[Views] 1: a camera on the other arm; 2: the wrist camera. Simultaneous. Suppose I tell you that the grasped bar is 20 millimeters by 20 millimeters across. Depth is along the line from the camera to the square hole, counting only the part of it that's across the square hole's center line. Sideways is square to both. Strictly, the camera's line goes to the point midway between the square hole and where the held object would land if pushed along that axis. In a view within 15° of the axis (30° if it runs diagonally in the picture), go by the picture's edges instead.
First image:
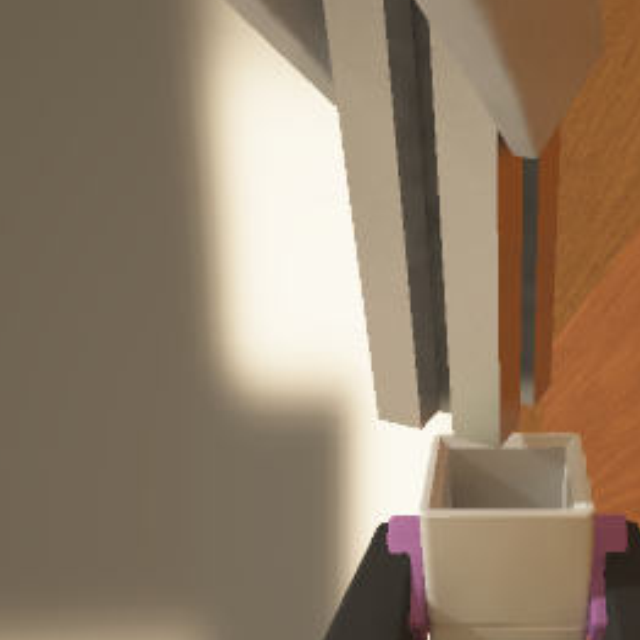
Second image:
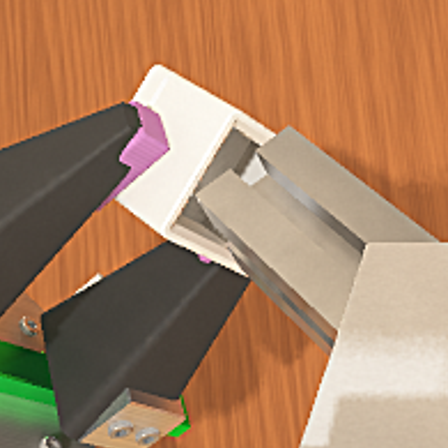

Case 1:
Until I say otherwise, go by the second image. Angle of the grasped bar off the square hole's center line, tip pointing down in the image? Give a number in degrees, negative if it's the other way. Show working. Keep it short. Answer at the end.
Tip at (264, 200)
20 mm back along its center line: (328, 255)
If it were straight, that would be at (334, 245)
The difference has a component of 12.0 px down in the image
At about 6.13 px/mm, that's 12.0 / 6.13 = 2.0 mm
Its back end leans asin(2.0 / 20) = 6° that way, so its tip points up in the image
Answer: -6
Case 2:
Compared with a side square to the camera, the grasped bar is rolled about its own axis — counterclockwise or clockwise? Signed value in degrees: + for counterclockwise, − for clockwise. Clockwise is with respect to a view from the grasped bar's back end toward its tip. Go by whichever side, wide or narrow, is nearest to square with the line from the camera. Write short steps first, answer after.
Across its tip, its midline runs from (219, 234) to (309, 166)
Square to the camera, that would run from (226, 242) to (302, 157)
So it's rolled about 15° clockwise
Answer: -15
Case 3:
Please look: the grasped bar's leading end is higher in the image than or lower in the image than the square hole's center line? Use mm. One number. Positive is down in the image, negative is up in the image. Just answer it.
-1.7
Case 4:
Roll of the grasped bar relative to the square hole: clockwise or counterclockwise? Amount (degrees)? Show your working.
Across its tip, its midline runs from (219, 234) to (309, 166)
Matched to the square hole, that would run from (232, 246) to (297, 153)
So it's rolled about 24° clockwise
Answer: clockwise, 24 deg
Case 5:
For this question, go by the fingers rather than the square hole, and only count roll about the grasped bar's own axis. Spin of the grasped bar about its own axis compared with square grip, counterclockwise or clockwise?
counterclockwise
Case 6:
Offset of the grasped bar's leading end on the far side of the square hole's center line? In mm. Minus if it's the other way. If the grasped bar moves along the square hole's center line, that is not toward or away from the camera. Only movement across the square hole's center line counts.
-6.2
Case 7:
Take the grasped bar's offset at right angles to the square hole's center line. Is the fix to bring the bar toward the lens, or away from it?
Away from the lens, 6.2 mm.
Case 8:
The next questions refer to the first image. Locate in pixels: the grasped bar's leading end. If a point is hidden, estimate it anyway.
(467, 401)
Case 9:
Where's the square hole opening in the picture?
(506, 469)
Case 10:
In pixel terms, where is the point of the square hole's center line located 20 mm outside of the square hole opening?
(506, 350)
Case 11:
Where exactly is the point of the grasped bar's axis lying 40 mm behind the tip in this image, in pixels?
(455, 112)
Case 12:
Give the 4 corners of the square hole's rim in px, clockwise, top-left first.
(448, 440), (565, 439), (575, 503), (439, 503)
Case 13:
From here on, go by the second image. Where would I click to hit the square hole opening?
(247, 199)
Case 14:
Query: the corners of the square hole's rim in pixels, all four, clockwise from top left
(238, 129), (309, 174), (255, 264), (179, 226)
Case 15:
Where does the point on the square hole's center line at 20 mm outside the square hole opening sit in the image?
(310, 242)
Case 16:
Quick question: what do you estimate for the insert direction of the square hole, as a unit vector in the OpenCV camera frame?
[-0.68, -0.44, 0.59]
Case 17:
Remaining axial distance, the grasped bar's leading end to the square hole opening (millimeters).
11.1 mm
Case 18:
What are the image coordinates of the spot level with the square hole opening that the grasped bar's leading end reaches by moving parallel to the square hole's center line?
(230, 177)
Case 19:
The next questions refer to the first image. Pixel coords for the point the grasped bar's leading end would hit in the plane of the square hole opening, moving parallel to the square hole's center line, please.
(469, 463)
